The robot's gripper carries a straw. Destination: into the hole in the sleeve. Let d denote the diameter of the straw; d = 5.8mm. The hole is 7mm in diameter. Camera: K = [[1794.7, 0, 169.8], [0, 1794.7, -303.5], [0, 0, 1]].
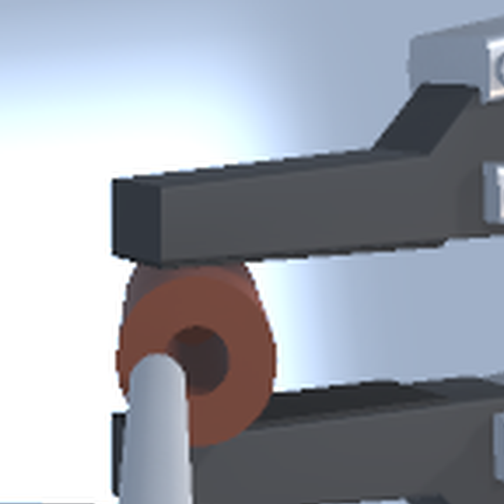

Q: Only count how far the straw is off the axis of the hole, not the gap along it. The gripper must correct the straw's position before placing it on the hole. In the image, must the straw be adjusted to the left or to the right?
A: To the right
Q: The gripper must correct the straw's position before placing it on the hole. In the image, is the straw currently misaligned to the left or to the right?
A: To the left
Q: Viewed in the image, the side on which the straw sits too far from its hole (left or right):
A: Left
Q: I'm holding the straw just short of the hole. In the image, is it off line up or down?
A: down
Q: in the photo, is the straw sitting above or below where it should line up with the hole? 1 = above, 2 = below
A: 2
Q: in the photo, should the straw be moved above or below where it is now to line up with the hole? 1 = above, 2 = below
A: 1
